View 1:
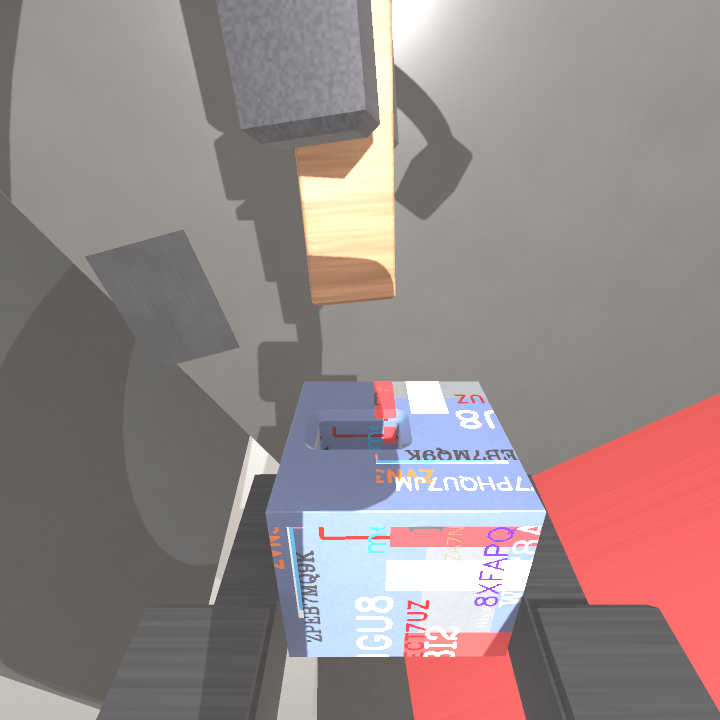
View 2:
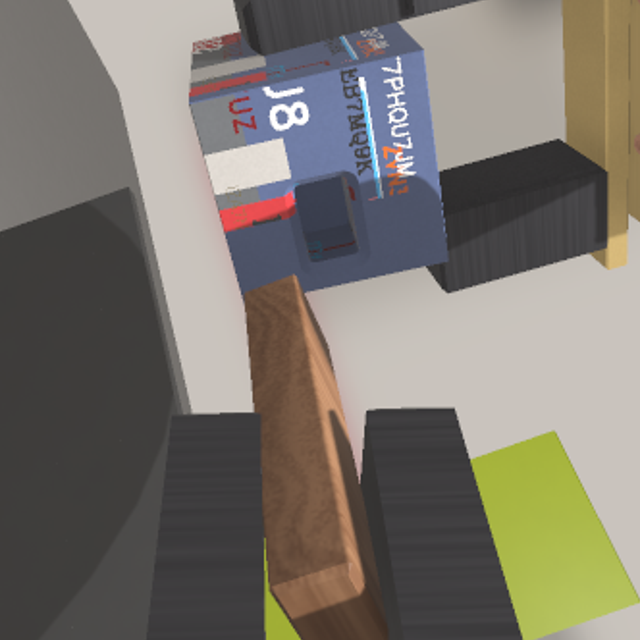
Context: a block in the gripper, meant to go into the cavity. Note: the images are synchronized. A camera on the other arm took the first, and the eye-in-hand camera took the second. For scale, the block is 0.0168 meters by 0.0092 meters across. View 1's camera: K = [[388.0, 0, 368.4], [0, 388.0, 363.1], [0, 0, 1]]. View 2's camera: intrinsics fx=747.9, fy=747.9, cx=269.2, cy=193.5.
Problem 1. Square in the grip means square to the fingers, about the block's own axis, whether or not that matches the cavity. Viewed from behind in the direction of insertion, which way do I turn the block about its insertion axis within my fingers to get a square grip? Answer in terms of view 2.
Clockwise
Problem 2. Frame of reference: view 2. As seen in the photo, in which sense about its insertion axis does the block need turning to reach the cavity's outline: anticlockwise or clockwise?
clockwise
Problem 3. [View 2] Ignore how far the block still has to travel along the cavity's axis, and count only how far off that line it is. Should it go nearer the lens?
Yes
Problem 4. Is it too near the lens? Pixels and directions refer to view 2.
No
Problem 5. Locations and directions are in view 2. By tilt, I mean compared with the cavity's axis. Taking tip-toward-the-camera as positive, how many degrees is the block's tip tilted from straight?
2.4 degrees
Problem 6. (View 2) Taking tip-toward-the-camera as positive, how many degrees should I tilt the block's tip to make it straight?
-2.4 degrees
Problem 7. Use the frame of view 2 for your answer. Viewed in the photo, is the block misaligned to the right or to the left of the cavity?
Left
